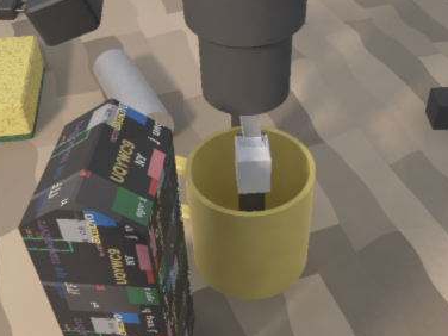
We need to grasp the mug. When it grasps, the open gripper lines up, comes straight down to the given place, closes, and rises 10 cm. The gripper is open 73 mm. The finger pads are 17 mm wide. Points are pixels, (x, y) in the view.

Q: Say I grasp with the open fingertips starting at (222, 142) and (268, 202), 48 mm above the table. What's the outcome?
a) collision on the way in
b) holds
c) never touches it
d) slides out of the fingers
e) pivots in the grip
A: b
